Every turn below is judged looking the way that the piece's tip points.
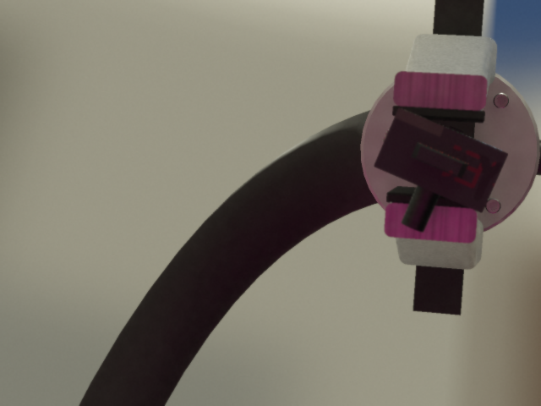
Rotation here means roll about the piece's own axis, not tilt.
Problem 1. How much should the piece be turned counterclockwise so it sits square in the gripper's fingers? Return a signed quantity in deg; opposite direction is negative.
-19
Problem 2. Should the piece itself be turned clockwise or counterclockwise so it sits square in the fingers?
clockwise
